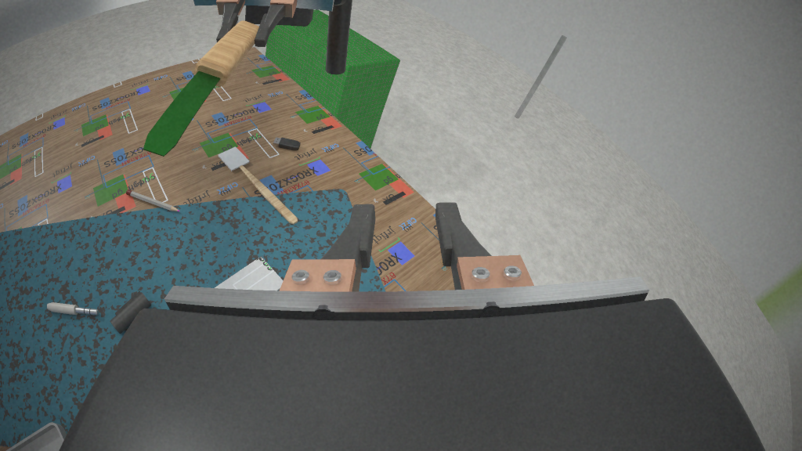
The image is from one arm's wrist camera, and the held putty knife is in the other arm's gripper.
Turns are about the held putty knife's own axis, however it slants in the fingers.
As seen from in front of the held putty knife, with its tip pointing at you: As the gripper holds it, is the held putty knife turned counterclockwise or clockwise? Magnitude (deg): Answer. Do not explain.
19° clockwise
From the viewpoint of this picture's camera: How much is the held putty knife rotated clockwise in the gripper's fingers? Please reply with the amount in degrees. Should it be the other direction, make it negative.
19
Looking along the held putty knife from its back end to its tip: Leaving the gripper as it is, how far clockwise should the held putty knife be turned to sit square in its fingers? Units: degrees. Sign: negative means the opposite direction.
19
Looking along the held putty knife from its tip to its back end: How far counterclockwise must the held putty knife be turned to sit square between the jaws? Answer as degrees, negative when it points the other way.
19
